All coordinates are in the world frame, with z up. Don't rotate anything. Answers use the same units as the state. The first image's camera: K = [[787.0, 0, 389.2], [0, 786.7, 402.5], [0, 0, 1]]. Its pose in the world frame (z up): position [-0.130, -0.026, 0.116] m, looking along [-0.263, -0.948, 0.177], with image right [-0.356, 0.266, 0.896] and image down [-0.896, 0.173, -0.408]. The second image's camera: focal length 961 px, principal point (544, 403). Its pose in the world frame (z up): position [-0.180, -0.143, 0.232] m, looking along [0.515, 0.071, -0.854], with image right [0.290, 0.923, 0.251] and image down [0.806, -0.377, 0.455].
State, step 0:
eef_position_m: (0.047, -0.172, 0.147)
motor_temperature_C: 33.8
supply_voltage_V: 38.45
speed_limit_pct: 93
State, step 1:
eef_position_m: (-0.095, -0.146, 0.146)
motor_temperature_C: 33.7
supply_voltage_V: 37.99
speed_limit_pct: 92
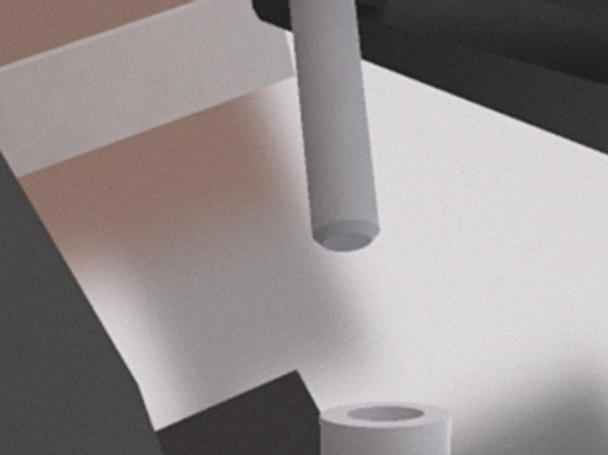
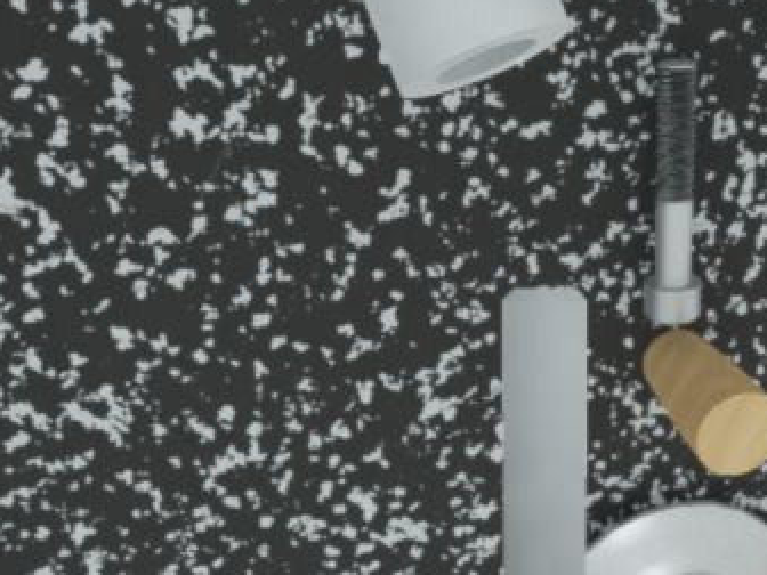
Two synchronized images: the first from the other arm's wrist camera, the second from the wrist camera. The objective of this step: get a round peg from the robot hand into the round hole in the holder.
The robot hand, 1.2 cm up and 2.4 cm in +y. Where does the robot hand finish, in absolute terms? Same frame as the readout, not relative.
(-0.095, -0.122, 0.158)
